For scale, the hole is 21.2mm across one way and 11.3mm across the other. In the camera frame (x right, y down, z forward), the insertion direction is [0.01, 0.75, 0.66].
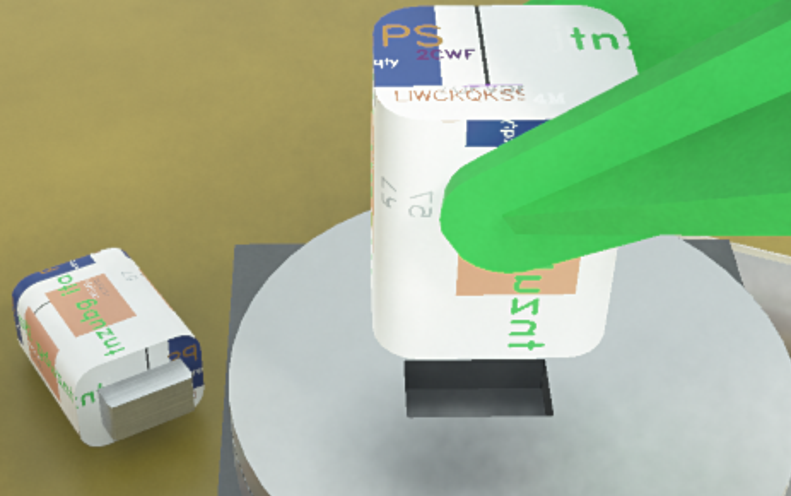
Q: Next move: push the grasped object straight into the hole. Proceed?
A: Yes. It's lined up and straight, so slide it straight in.

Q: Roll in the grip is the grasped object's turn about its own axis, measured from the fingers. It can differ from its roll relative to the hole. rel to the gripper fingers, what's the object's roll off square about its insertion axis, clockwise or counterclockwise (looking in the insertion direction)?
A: counterclockwise

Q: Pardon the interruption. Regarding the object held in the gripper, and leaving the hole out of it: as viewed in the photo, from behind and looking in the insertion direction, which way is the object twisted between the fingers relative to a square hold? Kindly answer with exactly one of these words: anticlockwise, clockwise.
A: anticlockwise

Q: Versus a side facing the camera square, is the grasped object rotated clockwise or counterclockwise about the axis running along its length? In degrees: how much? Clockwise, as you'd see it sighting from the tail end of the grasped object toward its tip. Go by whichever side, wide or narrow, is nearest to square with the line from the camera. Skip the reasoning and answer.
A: 8 deg counterclockwise
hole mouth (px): (477,387)
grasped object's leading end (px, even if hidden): (481,331)
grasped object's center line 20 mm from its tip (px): (490,225)
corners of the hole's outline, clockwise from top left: (403,360), (545,358), (554,416), (406,417)
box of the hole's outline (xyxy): [403, 358, 554, 417]
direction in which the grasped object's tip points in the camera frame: [0.01, 0.75, 0.66]
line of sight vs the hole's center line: 43 deg
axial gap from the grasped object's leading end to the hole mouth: 12 mm
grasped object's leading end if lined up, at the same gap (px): (481,331)
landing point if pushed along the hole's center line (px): (477,388)
